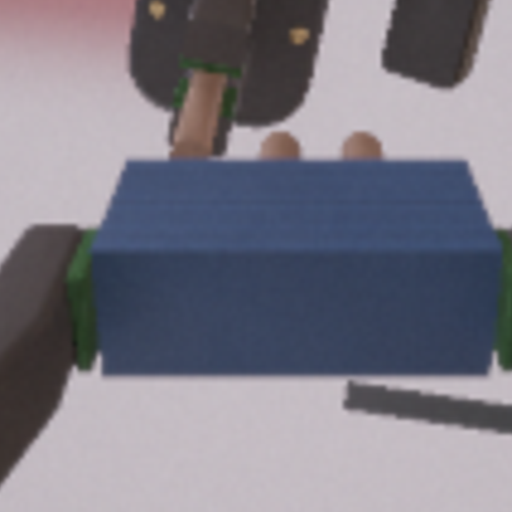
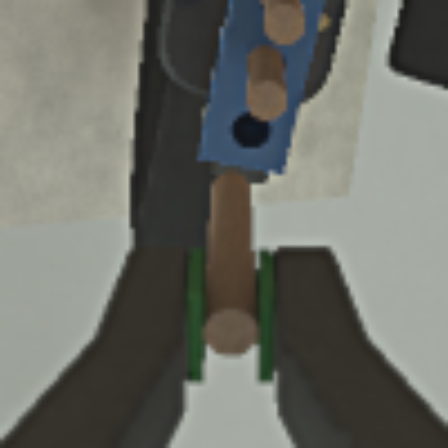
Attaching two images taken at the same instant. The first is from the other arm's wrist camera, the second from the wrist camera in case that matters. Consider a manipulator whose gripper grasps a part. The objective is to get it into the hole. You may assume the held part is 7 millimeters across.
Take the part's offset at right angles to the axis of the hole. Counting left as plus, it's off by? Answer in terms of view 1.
1.4 mm
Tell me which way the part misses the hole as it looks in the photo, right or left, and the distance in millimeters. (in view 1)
Left, 1.4 millimeters
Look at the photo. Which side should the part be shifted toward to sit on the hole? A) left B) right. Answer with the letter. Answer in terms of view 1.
B
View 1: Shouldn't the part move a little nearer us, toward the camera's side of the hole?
Yes
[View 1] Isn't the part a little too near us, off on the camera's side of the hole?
No
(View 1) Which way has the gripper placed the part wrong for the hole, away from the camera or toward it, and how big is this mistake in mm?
Away from the camera, 3.4 mm.
